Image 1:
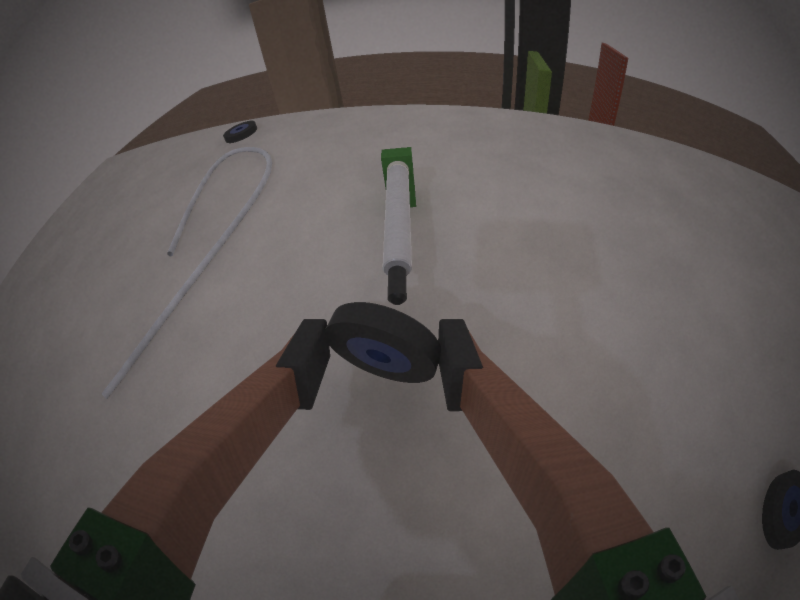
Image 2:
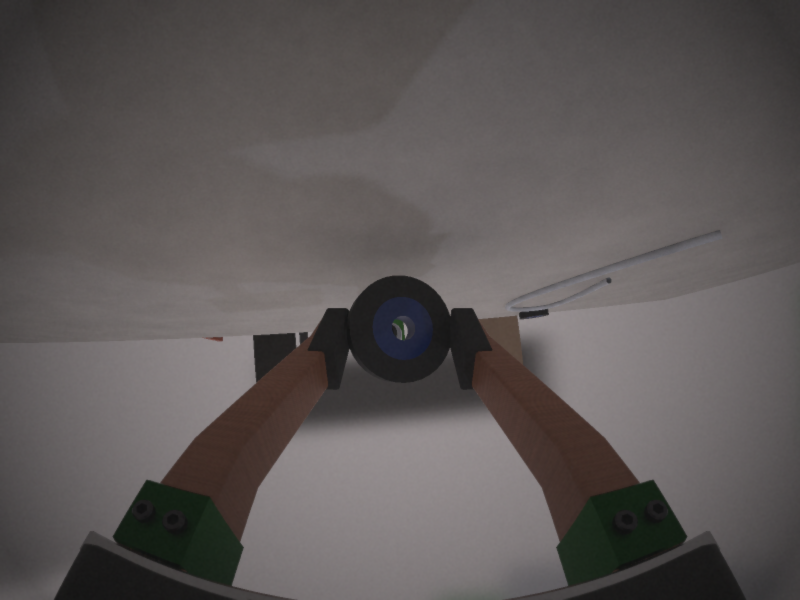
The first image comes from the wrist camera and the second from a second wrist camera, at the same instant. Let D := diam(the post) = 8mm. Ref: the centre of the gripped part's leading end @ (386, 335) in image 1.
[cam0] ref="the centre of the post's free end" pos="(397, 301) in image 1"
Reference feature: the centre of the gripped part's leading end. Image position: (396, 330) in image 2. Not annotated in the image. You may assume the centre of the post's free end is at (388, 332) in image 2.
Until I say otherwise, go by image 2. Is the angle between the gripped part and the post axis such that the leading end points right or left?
left
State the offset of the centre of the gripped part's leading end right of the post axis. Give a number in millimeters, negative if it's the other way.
3.9
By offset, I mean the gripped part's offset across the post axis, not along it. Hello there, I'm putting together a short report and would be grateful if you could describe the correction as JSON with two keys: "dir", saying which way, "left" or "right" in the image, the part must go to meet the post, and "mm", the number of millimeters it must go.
{"dir": "left", "mm": 3.9}
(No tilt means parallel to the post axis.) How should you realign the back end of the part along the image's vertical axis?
Tilt it down
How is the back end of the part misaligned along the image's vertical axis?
Tilted up
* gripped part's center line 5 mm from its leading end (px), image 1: (382, 346)
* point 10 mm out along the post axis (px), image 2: (387, 330)
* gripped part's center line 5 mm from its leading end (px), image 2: (400, 329)
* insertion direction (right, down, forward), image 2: [0.00, 0.17, 0.99]
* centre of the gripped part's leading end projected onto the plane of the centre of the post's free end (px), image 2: (396, 333)
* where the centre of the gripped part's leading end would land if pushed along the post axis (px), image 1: (387, 300)
